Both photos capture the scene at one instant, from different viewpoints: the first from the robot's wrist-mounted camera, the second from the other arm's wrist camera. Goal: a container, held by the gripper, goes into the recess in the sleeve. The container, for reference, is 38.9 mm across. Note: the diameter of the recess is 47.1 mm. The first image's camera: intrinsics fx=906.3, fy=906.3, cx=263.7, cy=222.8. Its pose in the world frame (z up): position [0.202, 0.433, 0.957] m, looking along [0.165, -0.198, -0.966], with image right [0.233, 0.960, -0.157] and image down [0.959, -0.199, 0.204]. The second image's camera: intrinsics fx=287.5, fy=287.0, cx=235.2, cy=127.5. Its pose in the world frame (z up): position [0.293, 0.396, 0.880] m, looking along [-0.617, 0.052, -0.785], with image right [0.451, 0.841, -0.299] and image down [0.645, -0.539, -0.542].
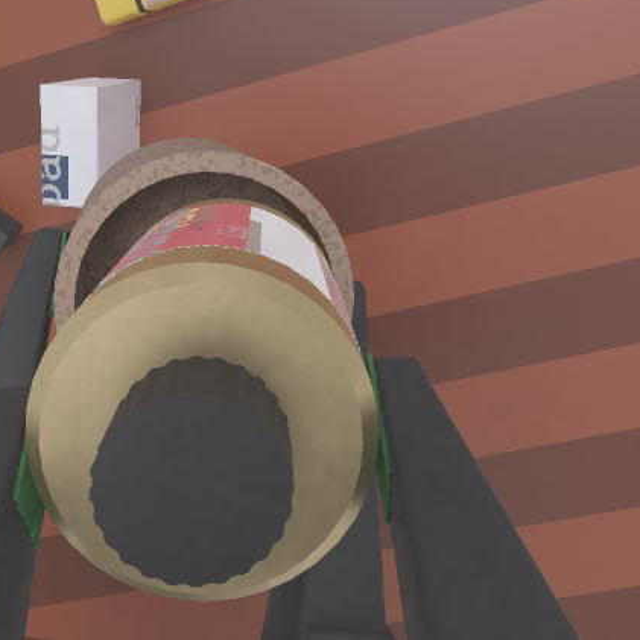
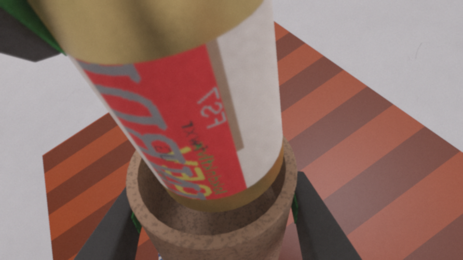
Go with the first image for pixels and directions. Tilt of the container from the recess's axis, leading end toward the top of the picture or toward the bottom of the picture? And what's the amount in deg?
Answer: 0°

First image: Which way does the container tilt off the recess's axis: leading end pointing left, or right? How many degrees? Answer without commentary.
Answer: right, 9°

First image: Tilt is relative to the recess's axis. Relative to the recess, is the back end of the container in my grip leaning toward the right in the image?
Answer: No
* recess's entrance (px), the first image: (207, 302)
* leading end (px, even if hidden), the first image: (227, 305)
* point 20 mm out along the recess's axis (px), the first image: (218, 329)
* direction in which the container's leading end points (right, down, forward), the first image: [0.00, -0.14, 0.99]
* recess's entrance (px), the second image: (211, 163)
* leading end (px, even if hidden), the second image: (221, 156)
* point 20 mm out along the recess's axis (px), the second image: (205, 119)
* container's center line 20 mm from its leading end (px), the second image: (205, 113)
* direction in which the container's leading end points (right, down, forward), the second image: [0.17, 0.64, 0.75]
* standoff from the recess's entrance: 3 mm
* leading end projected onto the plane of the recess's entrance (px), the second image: (222, 161)
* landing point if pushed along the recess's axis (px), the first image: (225, 302)
